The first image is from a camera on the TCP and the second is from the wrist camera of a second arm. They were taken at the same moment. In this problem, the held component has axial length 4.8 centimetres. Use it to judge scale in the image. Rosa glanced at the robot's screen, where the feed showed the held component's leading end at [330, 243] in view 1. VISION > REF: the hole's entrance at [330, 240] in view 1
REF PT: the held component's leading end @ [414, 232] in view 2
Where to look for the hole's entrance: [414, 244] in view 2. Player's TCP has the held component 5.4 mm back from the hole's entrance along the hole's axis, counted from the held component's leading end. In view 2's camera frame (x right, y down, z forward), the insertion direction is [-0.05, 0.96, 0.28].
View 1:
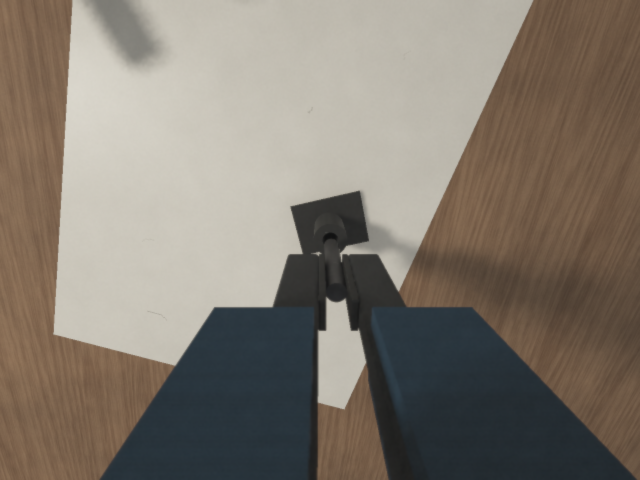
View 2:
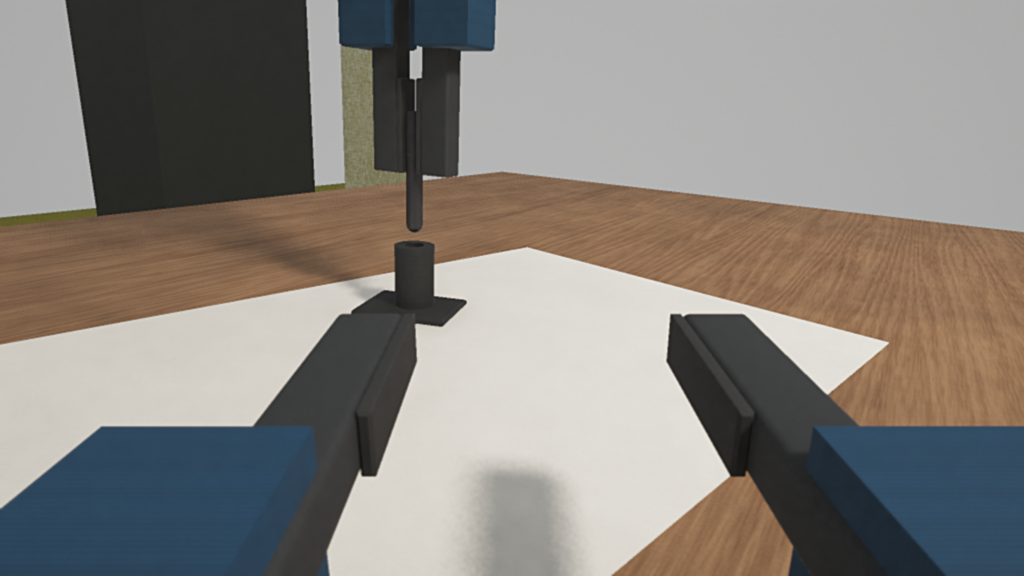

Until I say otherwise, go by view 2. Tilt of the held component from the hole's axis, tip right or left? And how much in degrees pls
0 degrees

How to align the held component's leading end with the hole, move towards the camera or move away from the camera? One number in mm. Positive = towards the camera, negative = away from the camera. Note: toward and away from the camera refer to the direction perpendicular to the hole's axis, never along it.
0.0
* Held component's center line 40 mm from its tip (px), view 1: [335, 280]
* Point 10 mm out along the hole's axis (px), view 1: [331, 246]
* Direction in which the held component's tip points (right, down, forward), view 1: [0.00, -0.30, 0.95]
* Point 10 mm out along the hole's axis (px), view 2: [414, 221]
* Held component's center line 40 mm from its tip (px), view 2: [414, 133]
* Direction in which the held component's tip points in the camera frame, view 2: [-0.05, 0.96, 0.28]
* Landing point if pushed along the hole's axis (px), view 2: [414, 244]
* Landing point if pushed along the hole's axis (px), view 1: [330, 240]

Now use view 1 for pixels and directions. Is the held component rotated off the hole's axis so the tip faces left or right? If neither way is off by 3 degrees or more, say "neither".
neither
